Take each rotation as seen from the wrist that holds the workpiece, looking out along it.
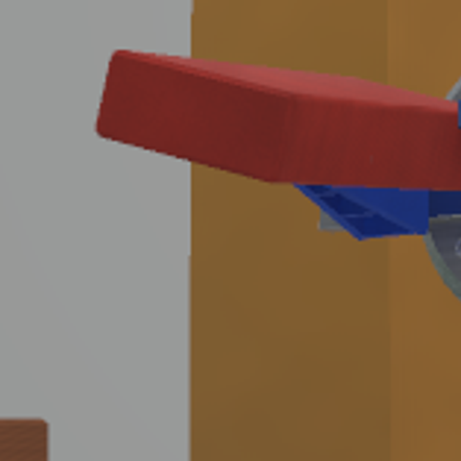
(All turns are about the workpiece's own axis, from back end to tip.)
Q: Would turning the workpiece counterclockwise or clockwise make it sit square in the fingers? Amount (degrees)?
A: clockwise, 17 degrees
